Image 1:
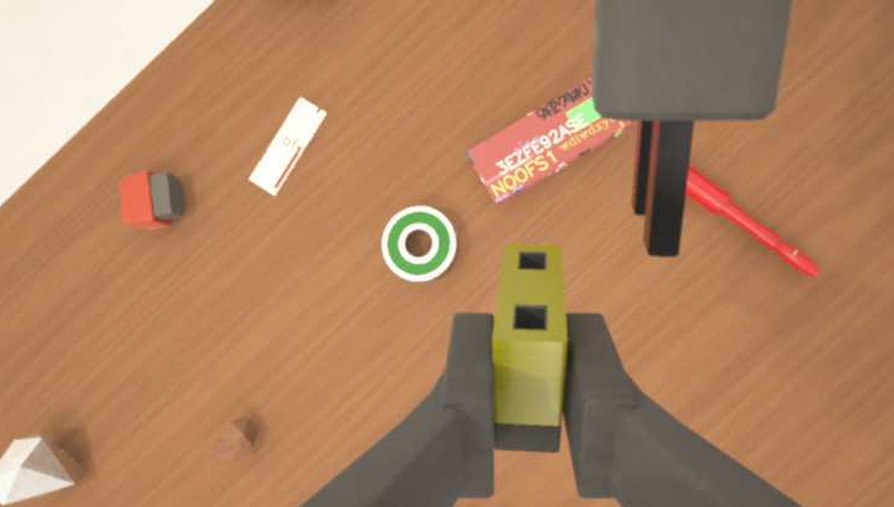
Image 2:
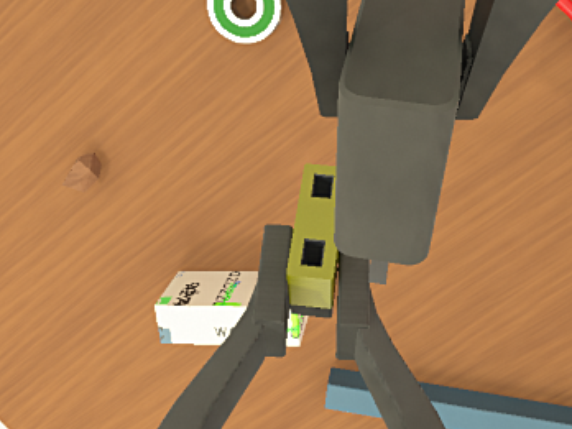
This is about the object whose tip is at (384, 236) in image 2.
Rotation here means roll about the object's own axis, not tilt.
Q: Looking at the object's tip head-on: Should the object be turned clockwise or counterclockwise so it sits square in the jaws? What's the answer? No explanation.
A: Clockwise
